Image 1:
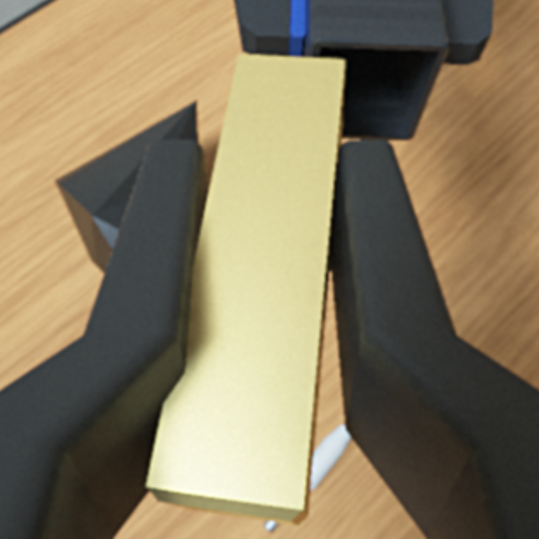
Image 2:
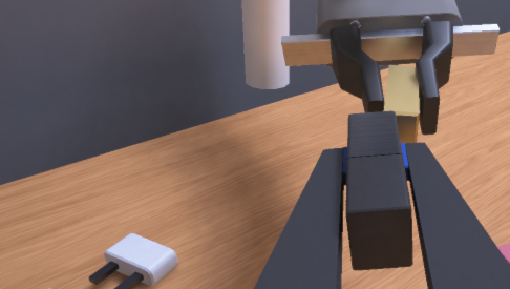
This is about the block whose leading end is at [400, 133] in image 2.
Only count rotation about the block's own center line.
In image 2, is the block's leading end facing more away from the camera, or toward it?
toward
